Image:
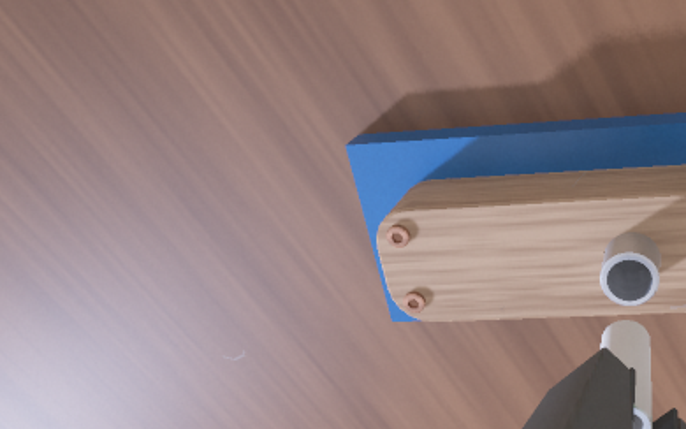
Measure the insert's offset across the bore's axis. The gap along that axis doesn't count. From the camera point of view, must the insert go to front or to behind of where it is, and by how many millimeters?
To front, 3.4 mm
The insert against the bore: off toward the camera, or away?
away
